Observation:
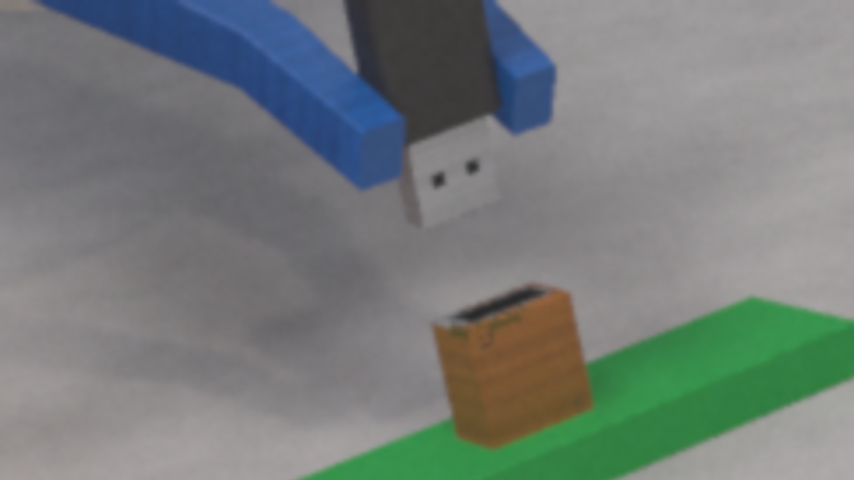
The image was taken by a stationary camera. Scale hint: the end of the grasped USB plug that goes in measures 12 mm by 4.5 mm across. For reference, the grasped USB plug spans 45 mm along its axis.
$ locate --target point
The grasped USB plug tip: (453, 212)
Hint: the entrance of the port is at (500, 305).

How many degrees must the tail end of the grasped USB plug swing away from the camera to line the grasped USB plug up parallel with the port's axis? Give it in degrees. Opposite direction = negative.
5.5
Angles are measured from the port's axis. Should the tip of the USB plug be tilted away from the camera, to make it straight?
No
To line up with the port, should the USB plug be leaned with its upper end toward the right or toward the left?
Its upper end should be leaned toward the left.
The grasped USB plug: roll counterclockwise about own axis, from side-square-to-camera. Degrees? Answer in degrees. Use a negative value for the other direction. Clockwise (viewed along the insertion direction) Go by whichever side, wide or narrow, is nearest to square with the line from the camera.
30.6
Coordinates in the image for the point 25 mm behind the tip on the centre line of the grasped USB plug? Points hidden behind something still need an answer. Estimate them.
(417, 22)
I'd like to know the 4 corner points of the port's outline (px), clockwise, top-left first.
(451, 317), (528, 287), (549, 292), (471, 323)
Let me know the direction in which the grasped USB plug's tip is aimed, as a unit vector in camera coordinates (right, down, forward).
[0.12, 0.83, 0.55]
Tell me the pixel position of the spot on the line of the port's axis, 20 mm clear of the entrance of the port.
(468, 154)
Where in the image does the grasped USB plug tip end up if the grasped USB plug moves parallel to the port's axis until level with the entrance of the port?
(474, 308)
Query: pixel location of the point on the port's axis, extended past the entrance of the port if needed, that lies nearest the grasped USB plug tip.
(479, 209)
